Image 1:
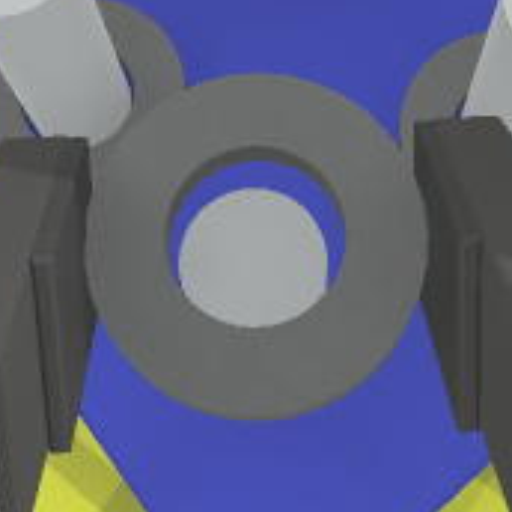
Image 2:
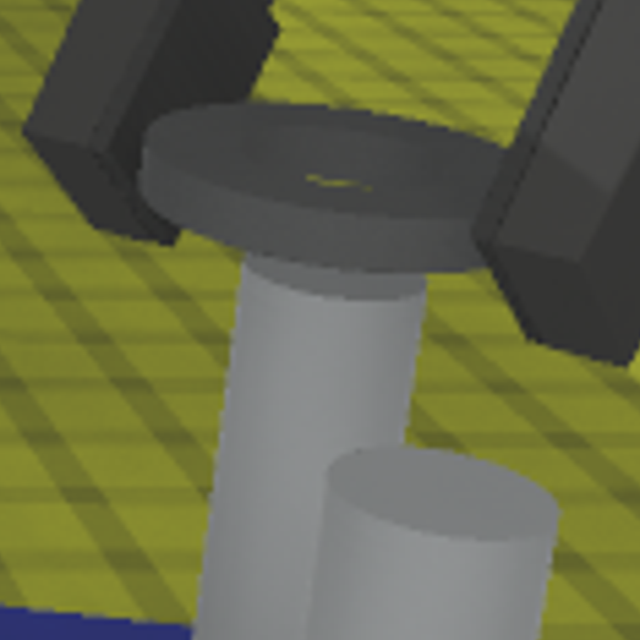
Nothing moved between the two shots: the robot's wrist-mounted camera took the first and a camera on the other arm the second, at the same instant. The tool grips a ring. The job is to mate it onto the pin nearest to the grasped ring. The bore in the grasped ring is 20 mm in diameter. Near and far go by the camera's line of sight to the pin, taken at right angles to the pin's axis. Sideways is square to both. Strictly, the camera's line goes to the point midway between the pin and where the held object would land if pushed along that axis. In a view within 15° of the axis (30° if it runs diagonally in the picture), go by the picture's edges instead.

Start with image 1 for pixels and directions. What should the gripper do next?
It's lined up and straight, so push it straight on.
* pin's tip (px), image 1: [252, 261]
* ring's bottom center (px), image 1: [257, 245]
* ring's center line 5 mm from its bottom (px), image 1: [255, 234]
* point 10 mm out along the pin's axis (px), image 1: [248, 240]
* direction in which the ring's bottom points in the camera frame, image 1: [0.04, 0.45, 0.89]
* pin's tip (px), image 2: [334, 269]
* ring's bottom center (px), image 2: [334, 209]
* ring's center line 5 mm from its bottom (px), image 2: [340, 161]
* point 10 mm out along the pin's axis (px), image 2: [348, 174]
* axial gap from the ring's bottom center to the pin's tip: 0.62 cm
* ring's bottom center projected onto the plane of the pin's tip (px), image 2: [325, 268]
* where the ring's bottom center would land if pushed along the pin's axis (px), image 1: [259, 258]
